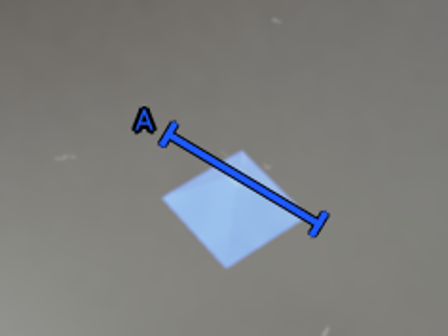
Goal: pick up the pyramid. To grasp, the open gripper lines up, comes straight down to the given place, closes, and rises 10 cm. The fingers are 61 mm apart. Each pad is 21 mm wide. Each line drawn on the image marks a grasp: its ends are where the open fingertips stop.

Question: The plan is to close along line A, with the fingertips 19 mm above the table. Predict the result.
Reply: The fingers miss it, and close on air.
